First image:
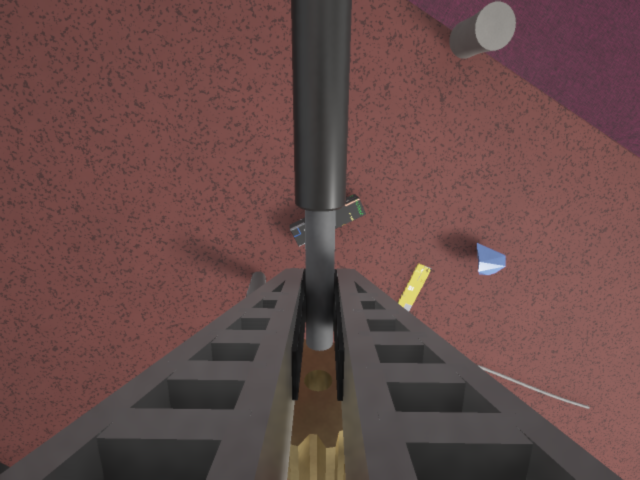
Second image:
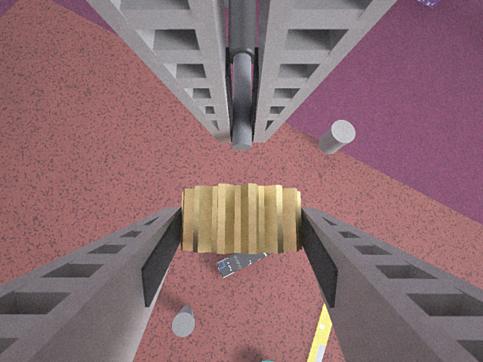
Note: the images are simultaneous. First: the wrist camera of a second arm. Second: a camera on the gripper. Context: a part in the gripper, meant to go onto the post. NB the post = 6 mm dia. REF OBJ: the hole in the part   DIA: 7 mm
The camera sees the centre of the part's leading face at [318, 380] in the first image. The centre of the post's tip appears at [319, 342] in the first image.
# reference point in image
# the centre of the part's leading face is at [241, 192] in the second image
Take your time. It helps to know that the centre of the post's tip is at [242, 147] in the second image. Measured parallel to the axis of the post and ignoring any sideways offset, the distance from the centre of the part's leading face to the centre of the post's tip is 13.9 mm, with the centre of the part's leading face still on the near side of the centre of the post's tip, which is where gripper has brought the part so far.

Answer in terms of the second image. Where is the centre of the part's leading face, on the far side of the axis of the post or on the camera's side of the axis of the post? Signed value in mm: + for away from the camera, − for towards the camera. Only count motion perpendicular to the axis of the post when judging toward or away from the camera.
3.5
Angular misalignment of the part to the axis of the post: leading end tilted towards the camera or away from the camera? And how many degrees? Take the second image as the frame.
towards, 3°
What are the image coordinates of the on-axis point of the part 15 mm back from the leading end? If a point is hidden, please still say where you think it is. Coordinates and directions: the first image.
[318, 423]
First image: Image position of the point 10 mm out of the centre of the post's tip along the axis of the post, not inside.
[319, 377]
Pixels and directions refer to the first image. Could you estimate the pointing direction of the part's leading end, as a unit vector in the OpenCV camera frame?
[0.01, -0.92, -0.39]
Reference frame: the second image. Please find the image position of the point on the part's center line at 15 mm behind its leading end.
[241, 241]
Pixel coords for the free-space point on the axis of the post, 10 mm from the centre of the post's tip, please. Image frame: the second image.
[242, 178]
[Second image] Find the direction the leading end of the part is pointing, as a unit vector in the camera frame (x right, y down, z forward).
[0.00, -0.98, 0.18]
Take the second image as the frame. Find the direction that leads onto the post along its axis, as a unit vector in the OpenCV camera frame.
[0.00, -0.98, 0.22]
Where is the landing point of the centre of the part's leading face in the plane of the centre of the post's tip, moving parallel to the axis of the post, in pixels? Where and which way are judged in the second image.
[241, 151]
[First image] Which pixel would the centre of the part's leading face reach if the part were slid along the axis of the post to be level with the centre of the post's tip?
[318, 332]
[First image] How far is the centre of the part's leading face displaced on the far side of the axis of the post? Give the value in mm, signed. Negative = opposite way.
3.5
